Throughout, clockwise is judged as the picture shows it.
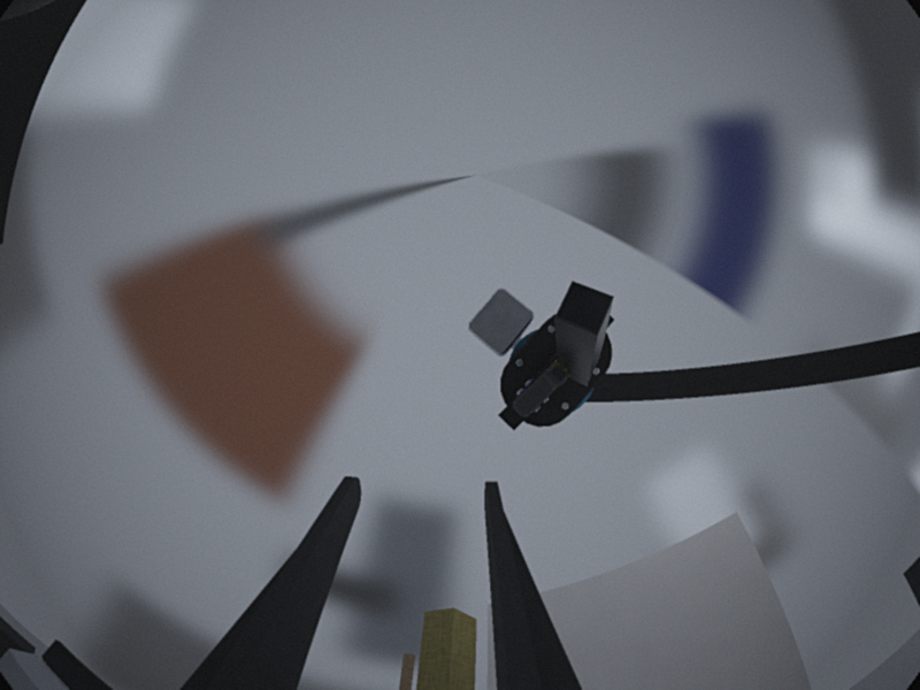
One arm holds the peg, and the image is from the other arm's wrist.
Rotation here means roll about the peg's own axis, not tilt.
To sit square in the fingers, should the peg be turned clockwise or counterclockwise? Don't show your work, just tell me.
Clockwise
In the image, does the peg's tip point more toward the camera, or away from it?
Toward
